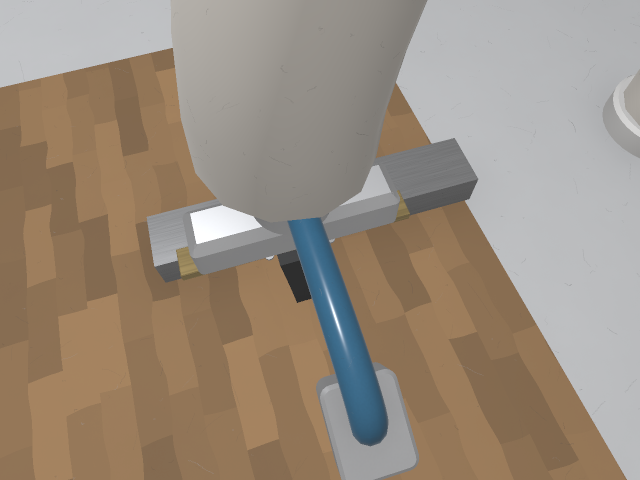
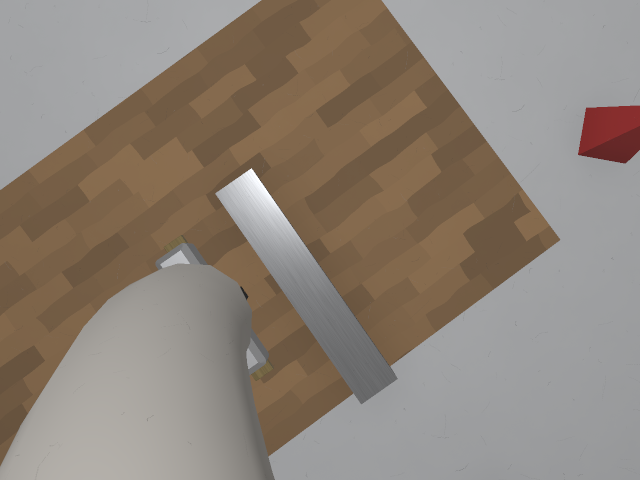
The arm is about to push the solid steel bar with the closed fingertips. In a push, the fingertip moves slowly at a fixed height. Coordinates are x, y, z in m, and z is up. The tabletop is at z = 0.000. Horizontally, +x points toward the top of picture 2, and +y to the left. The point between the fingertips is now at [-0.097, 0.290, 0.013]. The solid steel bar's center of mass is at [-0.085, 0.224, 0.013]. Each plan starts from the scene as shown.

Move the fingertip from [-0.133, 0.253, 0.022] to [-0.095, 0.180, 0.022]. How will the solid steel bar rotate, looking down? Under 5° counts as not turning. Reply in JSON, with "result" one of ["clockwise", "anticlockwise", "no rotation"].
{"result": "anticlockwise"}

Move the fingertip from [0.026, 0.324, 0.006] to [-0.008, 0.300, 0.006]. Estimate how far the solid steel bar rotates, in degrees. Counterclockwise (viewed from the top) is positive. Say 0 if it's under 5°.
0

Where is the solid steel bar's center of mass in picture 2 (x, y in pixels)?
[306, 284]

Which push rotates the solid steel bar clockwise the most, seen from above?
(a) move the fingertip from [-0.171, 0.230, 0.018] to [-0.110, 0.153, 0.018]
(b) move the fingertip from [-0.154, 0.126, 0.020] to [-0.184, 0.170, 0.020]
(b)

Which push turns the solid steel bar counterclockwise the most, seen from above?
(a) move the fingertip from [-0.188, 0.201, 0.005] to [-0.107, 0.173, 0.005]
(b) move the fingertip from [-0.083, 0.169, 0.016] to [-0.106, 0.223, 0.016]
(a)
